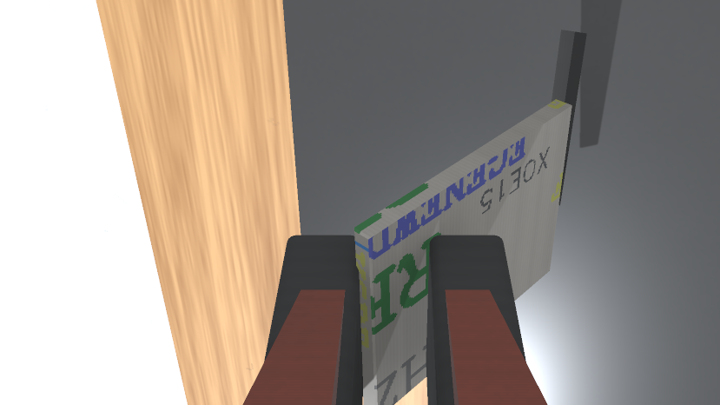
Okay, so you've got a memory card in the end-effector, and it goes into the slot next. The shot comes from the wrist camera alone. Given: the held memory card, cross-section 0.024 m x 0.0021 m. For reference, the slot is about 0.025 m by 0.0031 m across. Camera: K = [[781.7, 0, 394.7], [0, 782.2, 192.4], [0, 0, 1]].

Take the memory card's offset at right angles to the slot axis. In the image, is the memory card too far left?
No
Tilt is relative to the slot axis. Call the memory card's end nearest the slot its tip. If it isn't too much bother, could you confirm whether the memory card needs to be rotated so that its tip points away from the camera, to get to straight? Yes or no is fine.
Yes
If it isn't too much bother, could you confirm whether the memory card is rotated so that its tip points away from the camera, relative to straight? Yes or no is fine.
No
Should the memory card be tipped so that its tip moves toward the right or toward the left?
Its tip should move toward the left.
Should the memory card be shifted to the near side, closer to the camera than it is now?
Yes
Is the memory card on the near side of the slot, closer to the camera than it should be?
No
